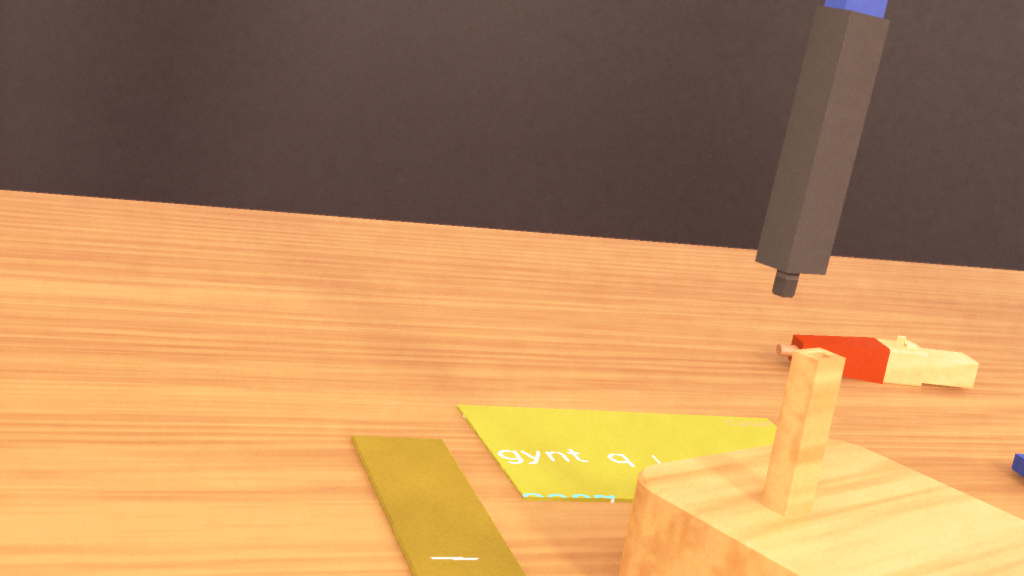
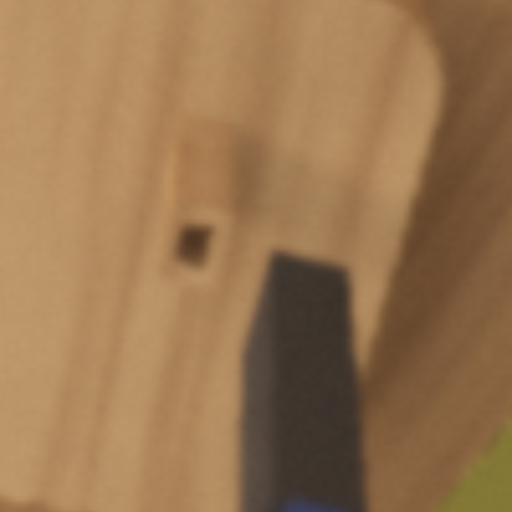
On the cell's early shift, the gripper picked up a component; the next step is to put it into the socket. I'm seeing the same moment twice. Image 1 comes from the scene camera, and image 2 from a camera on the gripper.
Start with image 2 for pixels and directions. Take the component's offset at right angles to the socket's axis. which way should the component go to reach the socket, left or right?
left

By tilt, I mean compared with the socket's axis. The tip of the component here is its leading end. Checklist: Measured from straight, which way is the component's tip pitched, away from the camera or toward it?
The tip is pitched 3° toward the camera.

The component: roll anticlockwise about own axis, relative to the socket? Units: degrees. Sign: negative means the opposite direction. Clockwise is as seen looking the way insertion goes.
-2

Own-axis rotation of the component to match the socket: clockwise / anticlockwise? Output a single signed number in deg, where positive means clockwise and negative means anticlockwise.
-2

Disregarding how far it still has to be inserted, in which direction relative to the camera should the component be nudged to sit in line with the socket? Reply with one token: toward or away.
toward

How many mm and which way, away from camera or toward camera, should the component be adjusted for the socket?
1.5 mm toward the camera.
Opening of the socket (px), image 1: (819, 354)
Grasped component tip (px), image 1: (783, 295)
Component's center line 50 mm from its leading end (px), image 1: (856, 1)
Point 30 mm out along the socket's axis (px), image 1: (858, 178)
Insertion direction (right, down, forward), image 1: [-0.15, 0.96, 0.24]
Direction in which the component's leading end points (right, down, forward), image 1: [-0.20, 0.96, 0.20]
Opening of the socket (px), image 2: (195, 246)
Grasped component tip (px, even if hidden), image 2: (294, 289)
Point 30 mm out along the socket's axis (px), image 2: (189, 374)
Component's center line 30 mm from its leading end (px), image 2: (297, 448)
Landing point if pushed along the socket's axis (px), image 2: (292, 259)
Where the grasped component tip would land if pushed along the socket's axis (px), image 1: (774, 337)

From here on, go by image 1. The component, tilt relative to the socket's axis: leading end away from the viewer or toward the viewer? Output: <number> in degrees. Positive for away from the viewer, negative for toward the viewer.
-3

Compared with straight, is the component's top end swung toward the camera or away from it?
The top end is swung away from the camera.
